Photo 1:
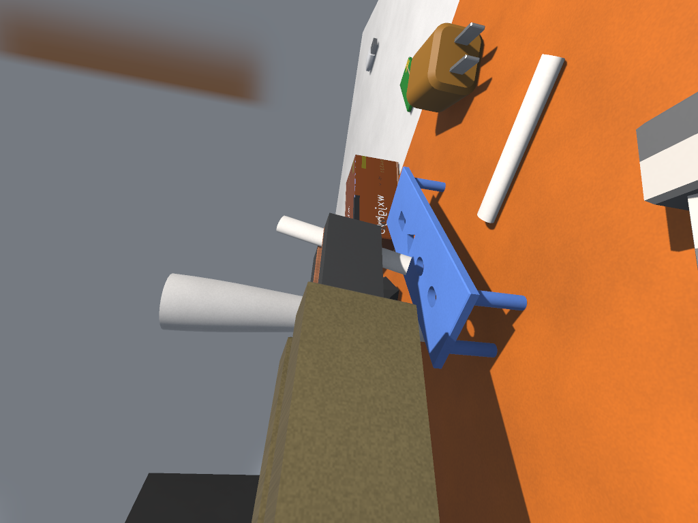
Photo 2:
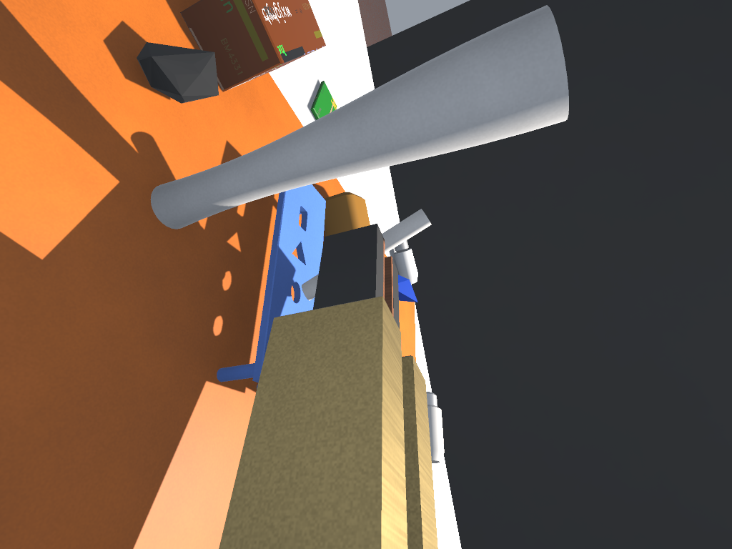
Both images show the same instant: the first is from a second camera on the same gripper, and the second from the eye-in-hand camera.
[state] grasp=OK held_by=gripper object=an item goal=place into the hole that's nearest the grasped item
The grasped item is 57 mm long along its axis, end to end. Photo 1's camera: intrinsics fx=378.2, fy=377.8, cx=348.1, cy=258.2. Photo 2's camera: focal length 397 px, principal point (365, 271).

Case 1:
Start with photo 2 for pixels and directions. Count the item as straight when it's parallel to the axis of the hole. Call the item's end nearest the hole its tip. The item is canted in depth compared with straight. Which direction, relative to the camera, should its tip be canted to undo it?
Away from the camera

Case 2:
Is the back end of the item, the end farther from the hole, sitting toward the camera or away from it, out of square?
Away from it

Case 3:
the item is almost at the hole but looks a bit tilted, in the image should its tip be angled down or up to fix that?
its tip should be angled up.

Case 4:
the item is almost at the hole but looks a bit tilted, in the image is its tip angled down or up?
its tip is angled down.

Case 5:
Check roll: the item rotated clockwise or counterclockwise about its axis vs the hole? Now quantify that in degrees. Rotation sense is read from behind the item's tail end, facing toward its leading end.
Clockwise, 14 degrees

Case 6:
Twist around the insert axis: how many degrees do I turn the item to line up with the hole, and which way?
14°, counterclockwise

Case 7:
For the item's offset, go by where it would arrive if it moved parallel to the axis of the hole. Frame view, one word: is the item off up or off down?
down
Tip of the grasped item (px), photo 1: (408, 266)
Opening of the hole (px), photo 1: (419, 266)
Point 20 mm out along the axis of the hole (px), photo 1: (372, 260)
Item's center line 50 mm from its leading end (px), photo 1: (295, 228)
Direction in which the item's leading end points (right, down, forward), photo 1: [0.94, 0.32, -0.14]
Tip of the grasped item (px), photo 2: (306, 292)
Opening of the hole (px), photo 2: (296, 292)
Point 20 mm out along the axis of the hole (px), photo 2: (338, 282)
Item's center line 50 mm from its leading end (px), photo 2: (411, 225)
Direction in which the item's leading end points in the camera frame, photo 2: [-0.84, 0.52, 0.16]
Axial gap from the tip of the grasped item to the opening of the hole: 5.0 mm
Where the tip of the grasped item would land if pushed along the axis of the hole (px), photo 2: (295, 294)
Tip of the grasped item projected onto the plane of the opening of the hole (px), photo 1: (420, 267)
